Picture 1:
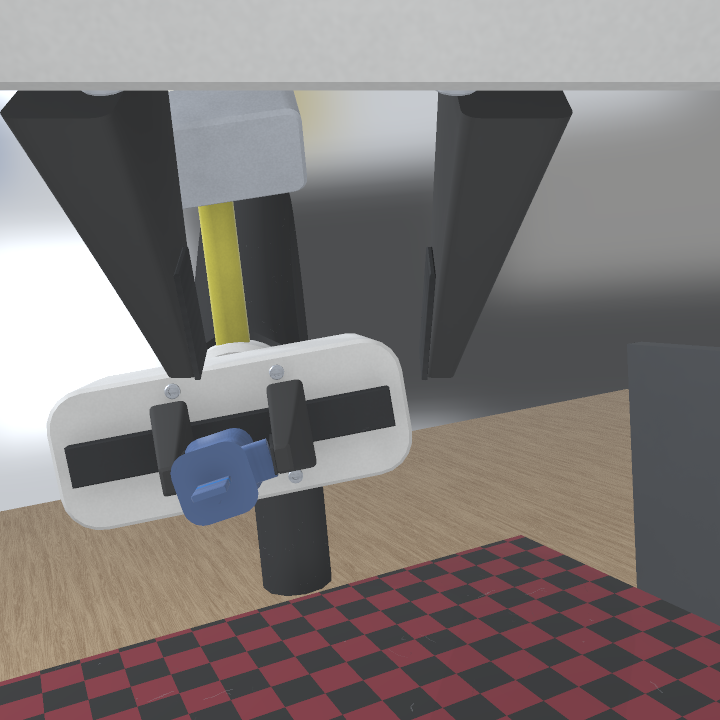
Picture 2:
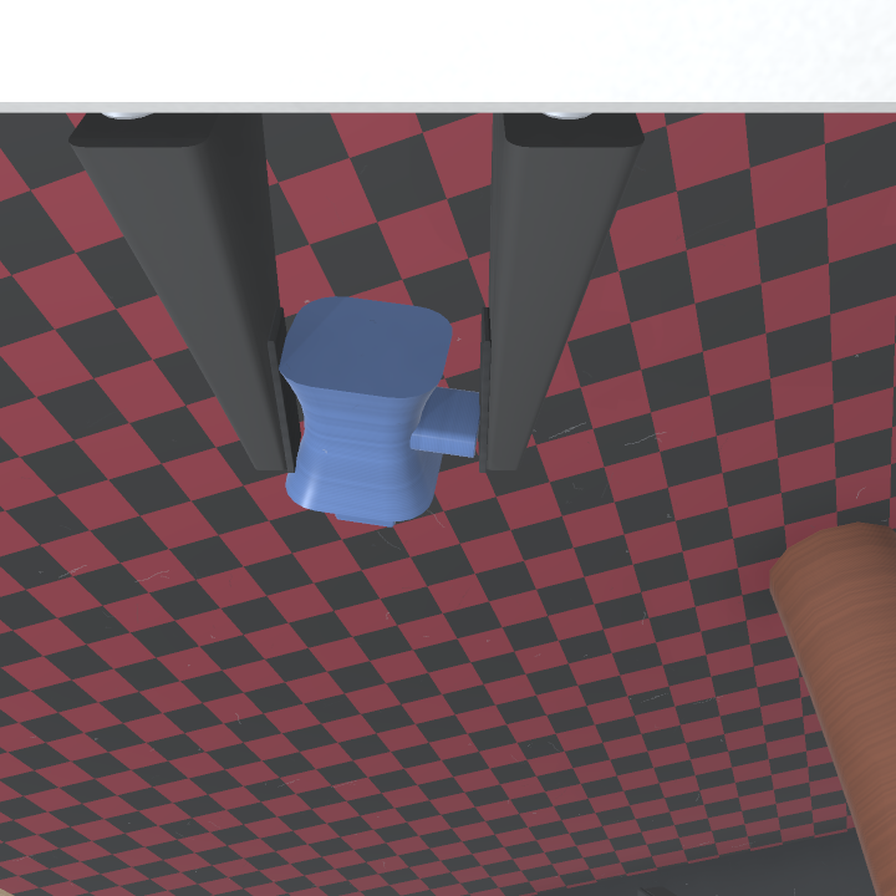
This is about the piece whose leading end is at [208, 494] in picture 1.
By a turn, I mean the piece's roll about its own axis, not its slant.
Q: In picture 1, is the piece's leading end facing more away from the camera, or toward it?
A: toward
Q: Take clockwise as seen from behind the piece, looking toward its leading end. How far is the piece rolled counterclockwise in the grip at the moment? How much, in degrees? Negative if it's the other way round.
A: -8
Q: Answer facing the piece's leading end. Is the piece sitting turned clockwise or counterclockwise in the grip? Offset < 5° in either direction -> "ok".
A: counterclockwise
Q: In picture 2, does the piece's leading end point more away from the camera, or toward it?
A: away
